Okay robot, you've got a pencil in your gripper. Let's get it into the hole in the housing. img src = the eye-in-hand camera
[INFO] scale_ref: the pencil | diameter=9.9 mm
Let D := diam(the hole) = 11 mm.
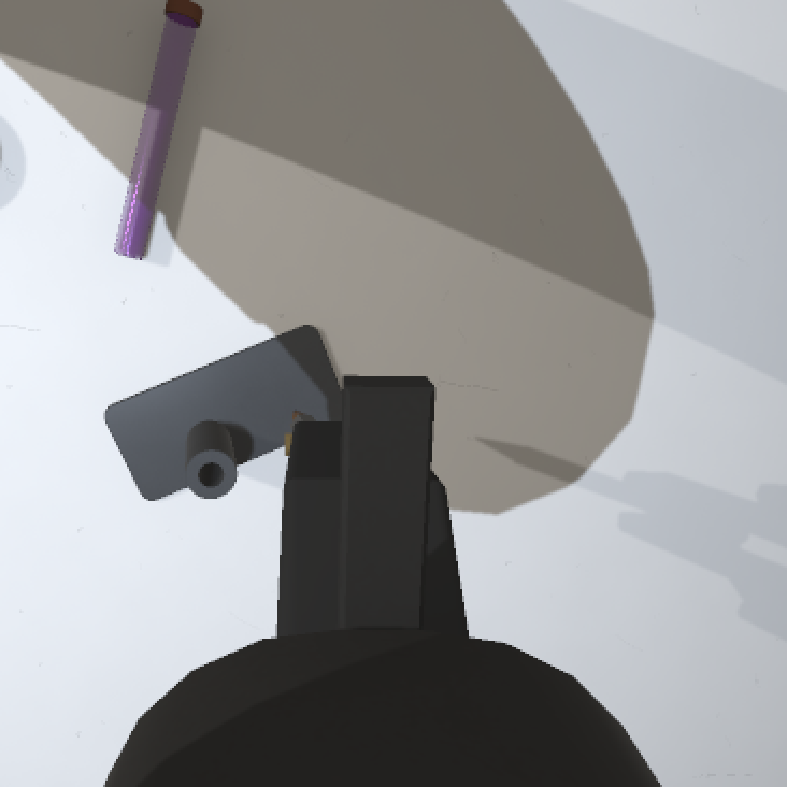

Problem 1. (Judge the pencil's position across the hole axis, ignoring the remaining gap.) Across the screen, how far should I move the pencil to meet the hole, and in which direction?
39 mm to the left
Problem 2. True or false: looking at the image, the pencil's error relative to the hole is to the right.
True
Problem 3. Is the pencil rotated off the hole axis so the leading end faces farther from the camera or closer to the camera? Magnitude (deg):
Hard to tell from this view: probably between 25 deg closer and 3 deg farther. A closer look or another angle would help.
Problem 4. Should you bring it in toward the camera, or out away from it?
Out away from it
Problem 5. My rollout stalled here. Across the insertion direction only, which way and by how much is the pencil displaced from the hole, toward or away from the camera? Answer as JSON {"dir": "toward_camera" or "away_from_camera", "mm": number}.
{"dir": "toward_camera", "mm": 27}
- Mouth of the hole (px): (211, 474)
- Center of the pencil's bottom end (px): (294, 411)
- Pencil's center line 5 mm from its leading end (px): (297, 415)
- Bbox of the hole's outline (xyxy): [198, 462, 224, 487]
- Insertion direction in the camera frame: [-0.16, -0.21, 0.96]
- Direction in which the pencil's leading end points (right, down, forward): [-0.19, -0.26, 0.95]
